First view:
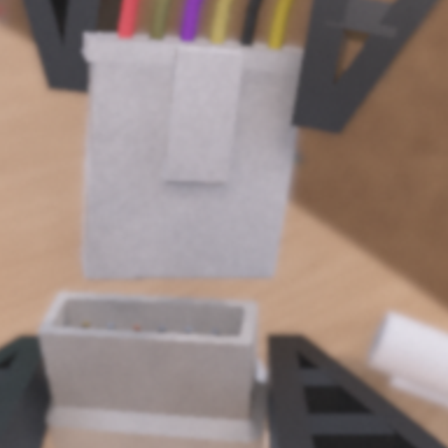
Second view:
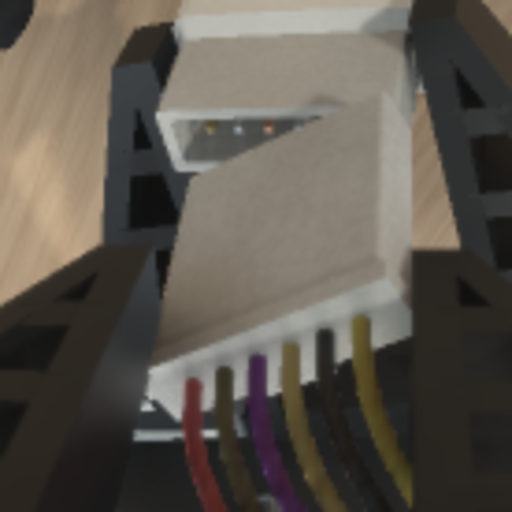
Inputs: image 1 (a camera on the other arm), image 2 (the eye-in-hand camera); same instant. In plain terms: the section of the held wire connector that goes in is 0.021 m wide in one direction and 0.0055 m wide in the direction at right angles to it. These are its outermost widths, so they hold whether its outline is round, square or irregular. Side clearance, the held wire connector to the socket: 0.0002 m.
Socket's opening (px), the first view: (148, 316)
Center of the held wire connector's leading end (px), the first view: (177, 268)
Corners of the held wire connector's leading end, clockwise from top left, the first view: (80, 259), (261, 258), (275, 279), (84, 281)
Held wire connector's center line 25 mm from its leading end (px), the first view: (201, 42)
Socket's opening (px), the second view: (280, 139)
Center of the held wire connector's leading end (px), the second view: (298, 155)
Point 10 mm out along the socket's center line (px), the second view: (260, 216)
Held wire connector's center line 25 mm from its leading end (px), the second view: (274, 353)
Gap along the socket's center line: 4.8 mm
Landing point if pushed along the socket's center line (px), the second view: (307, 119)
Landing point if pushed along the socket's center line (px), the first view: (180, 304)
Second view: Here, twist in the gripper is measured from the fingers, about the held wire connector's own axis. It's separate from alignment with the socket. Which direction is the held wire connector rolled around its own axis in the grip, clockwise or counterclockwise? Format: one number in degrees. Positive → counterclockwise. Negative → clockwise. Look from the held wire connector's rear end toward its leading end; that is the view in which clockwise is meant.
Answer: 29
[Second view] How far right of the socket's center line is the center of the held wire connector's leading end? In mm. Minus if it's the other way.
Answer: 2.0
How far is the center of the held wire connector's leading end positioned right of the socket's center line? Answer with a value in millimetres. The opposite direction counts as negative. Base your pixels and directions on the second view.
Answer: 2.0
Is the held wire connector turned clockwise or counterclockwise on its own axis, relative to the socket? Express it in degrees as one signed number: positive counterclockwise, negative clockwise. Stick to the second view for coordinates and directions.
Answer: 21
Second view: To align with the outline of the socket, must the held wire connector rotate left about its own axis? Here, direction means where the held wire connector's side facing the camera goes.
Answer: No
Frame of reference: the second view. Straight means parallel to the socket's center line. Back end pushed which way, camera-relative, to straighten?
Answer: Away from the camera.
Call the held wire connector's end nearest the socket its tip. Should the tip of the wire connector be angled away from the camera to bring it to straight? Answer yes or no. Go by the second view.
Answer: no
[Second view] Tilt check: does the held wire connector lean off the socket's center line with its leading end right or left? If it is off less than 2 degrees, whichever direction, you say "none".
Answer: Left
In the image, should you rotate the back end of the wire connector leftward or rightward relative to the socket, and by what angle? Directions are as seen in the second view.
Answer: Leftward, 4°
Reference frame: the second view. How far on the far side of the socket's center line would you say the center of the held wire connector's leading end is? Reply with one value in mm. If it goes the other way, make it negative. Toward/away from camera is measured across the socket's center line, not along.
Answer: -3.6
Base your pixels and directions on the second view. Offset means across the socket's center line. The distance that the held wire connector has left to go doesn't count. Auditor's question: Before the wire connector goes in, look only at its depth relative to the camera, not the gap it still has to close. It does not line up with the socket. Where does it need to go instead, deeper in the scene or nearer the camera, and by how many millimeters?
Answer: Deeper in the scene, 3.6 mm
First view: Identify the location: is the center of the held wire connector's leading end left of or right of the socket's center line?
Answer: Right
